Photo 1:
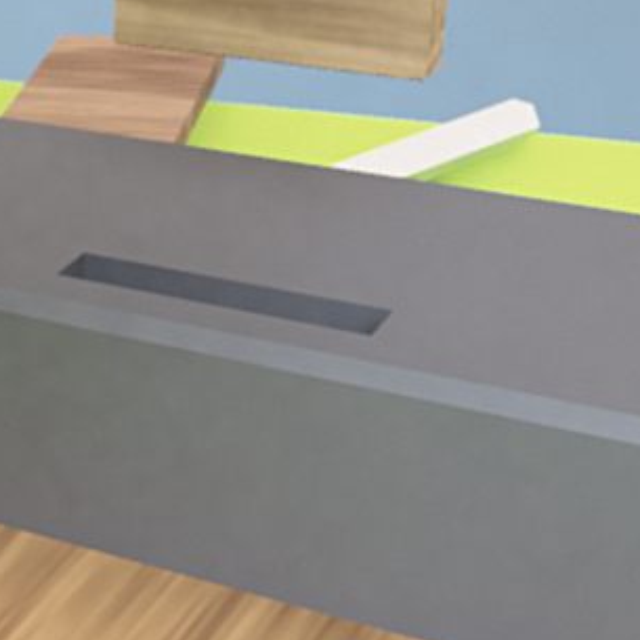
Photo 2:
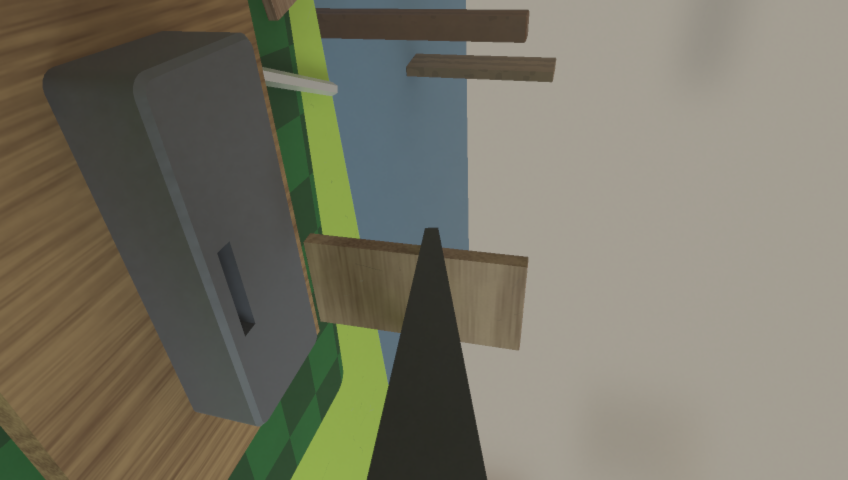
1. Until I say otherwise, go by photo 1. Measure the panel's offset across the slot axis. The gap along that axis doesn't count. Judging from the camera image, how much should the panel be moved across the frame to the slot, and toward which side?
4.4 mm toward the left

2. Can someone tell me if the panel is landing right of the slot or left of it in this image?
It's landing right of it.

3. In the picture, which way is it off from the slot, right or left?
right

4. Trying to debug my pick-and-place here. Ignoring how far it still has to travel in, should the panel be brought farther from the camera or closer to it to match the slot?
Closer

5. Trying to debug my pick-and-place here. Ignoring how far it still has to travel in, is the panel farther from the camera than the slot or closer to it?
Farther

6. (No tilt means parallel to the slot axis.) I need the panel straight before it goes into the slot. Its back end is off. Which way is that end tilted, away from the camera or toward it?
Away from the camera.

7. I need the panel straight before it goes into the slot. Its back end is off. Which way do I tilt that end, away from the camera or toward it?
Toward the camera.
